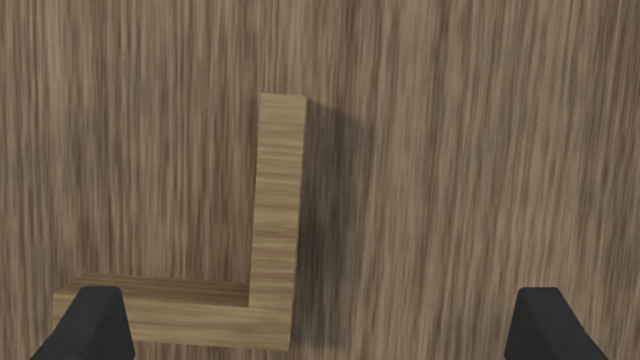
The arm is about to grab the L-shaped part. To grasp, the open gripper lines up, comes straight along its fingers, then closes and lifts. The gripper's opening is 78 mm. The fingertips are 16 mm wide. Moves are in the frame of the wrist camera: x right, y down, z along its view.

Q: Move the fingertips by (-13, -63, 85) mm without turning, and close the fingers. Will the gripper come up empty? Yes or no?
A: No

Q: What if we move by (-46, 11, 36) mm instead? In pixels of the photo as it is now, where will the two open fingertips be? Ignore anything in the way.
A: (12, 324) and (295, 325)
